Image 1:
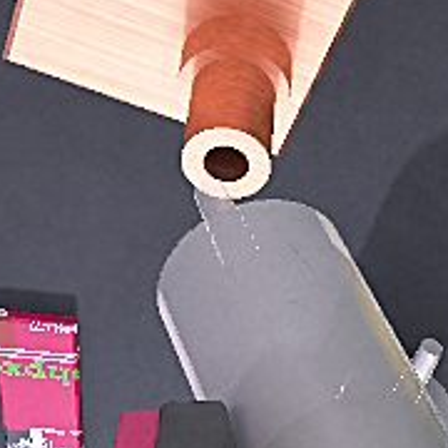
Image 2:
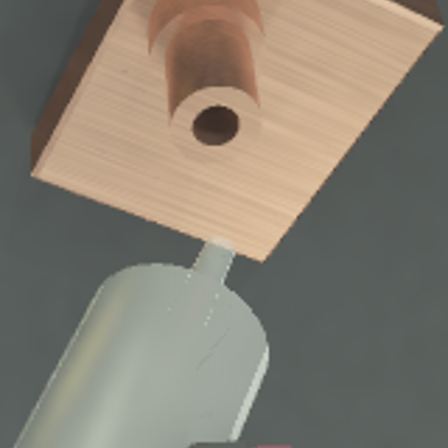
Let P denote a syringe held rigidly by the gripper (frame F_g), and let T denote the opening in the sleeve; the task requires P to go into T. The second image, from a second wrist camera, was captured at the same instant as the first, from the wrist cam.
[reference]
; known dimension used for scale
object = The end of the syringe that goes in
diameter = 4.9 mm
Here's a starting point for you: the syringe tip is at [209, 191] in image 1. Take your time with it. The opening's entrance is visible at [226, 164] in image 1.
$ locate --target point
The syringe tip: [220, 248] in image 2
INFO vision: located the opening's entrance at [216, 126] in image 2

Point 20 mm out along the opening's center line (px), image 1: [214, 269]
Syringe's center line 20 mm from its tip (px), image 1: [261, 297]
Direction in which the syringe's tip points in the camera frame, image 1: [-0.38, -0.73, 0.57]
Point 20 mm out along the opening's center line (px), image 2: [228, 228]
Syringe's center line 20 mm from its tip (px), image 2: [169, 355]
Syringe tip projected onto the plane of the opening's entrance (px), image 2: [212, 175]
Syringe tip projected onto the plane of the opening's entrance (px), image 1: [218, 116]

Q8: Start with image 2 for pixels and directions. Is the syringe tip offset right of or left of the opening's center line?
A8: Left

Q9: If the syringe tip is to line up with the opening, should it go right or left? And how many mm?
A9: 1.2 mm right

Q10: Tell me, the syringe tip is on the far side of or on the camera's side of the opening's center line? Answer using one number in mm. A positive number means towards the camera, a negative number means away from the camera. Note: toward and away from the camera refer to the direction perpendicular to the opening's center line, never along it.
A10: -7.7

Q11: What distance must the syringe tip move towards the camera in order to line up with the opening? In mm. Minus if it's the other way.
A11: 7.7

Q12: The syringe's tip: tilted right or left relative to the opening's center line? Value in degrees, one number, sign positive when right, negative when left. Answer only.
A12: 22

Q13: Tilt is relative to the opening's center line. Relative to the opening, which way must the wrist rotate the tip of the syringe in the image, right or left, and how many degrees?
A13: Left, 22 degrees
